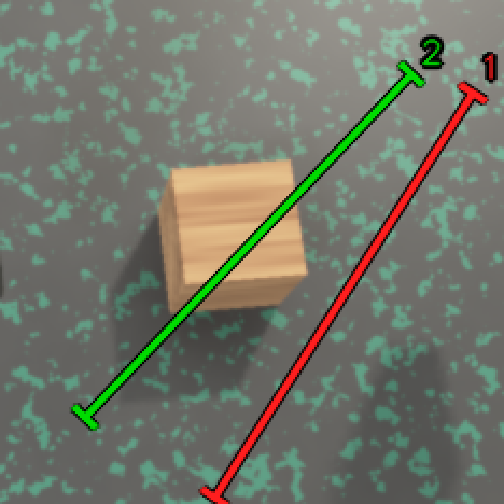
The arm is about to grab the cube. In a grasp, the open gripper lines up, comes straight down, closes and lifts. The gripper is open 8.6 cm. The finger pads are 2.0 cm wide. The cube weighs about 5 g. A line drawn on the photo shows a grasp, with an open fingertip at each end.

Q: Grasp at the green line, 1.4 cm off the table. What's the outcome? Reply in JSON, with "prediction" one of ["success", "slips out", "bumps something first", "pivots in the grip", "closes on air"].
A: {"prediction": "success"}
